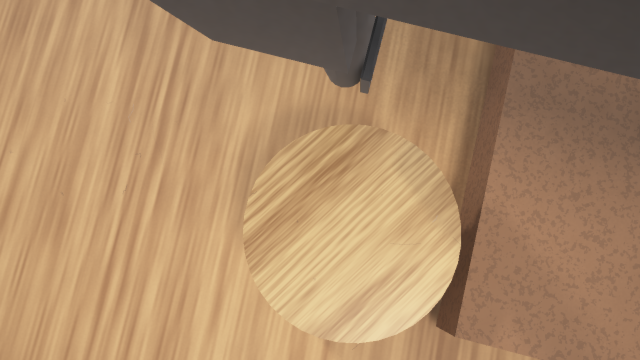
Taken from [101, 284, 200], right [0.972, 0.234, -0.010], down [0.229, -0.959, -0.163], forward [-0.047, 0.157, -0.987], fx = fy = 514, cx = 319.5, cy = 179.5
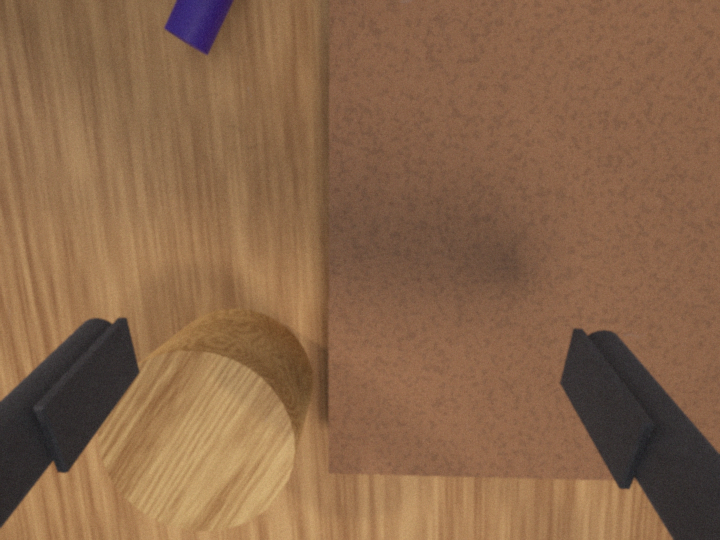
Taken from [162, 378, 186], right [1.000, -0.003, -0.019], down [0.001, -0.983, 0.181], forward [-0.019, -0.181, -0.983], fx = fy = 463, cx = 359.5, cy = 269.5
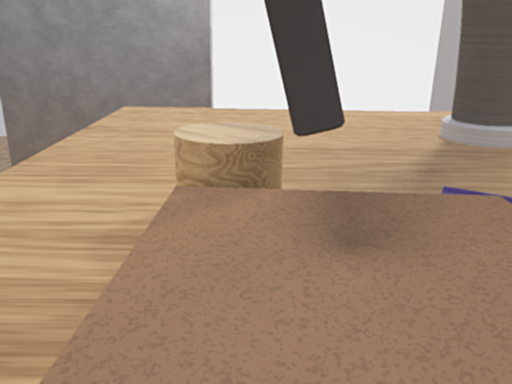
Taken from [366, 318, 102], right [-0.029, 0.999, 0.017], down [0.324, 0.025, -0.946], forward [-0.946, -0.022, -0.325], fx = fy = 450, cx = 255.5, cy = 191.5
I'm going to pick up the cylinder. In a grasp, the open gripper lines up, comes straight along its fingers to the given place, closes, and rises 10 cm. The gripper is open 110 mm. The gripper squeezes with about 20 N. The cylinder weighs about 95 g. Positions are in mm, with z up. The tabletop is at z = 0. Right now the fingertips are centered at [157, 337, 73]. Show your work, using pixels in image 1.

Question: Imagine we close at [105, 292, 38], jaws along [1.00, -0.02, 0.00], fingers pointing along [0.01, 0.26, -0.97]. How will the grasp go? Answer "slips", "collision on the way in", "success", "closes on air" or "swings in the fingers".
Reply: Open fingertips: [175, 198] and [515, 288]
Their height above the table: 38 mm
Way in: clear.
The fingers overlap it by 14 mm from their tips.
Width at the pads: 63 mm
Once gripped, the pads press on it head-on.
Weight: about 95 g
Center of mass: [348, 234]
The pads can hold that.
Answer: success
